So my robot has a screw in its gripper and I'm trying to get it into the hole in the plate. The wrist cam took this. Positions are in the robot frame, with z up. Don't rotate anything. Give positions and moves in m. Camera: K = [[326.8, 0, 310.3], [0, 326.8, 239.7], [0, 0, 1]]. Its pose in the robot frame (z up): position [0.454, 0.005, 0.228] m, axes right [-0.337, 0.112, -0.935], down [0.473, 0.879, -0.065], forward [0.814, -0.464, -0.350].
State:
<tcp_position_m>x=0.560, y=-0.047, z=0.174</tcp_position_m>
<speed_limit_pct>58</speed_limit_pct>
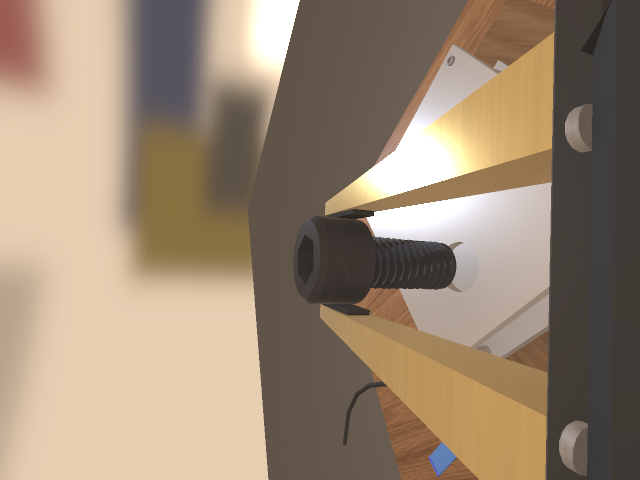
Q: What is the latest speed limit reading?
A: 58%
